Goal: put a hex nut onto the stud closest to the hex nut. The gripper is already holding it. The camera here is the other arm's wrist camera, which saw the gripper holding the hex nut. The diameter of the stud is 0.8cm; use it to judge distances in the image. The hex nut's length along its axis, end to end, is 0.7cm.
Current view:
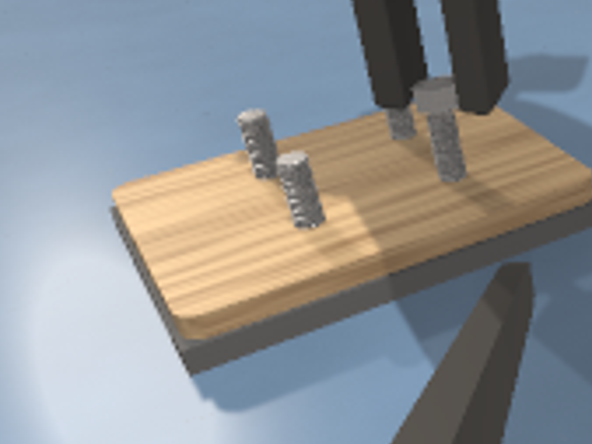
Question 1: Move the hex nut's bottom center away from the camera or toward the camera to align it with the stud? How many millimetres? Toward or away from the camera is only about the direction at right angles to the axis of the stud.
Hard to tell from this view: somewhere between 4.0 mm toward and 8.0 mm away. I'd look again from closer, or from another side.
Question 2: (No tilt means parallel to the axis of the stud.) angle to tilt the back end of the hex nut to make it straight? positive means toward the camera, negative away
+6.9°
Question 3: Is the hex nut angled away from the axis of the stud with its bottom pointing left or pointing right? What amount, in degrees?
right, 1.4°
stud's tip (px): [440, 115]
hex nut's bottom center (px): [444, 106]
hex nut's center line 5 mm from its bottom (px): [440, 88]
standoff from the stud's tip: 3.3 mm
